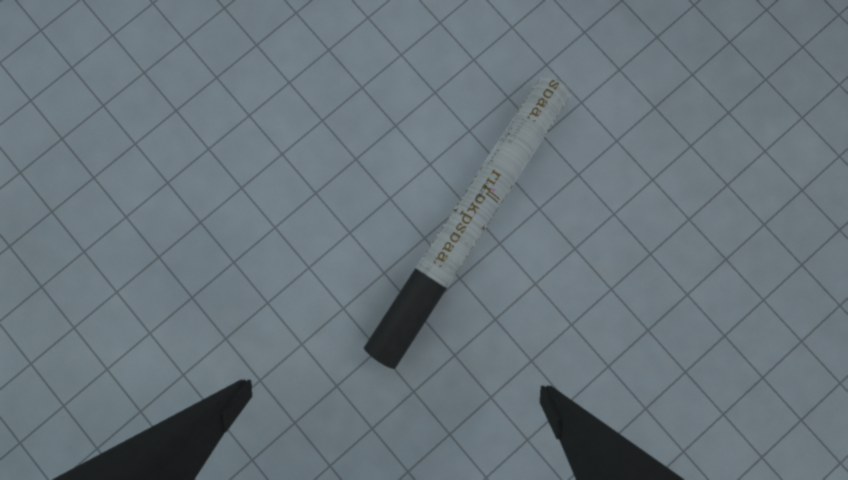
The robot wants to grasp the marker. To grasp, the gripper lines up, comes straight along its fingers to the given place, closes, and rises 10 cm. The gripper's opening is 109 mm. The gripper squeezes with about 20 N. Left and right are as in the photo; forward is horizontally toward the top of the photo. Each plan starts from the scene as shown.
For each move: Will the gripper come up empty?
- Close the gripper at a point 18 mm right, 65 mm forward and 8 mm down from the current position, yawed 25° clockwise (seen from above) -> Yes
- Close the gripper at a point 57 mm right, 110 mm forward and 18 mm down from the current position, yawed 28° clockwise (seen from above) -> No
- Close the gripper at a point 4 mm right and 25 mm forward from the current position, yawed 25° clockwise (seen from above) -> Yes
